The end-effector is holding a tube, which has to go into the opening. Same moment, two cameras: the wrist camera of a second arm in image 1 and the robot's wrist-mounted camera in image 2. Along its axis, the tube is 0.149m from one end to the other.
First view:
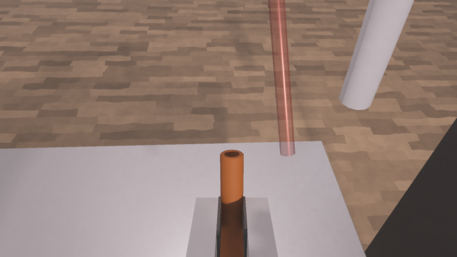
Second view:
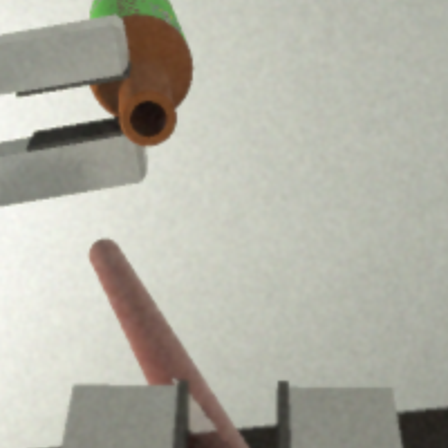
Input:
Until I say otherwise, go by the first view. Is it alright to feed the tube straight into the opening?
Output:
No. Tilt the tube's rear end 6.6° to the right and 5.0° toward the viewer, pivoting on its tip. Shift the tube 21 mm to the left and 9 mm away from the viewer. Then slide it straight in.
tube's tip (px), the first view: (287, 153)
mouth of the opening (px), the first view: (231, 153)
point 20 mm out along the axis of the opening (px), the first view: (231, 105)
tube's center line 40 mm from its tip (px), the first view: (279, 41)
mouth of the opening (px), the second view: (148, 119)
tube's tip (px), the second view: (104, 254)
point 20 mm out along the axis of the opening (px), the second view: (152, 142)
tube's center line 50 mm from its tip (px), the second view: (134, 307)
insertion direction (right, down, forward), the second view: [-0.10, -0.15, 0.98]
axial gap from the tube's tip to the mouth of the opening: 5 mm
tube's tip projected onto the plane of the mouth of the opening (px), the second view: (104, 247)
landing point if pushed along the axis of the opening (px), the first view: (286, 165)

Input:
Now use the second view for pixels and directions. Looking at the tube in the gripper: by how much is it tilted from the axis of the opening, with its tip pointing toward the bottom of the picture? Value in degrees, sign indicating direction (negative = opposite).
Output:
7.0

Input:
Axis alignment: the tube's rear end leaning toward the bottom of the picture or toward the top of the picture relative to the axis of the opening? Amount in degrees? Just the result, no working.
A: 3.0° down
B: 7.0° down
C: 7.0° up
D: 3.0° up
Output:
C

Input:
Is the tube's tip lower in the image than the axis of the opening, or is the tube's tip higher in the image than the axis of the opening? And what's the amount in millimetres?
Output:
lower, 22 mm
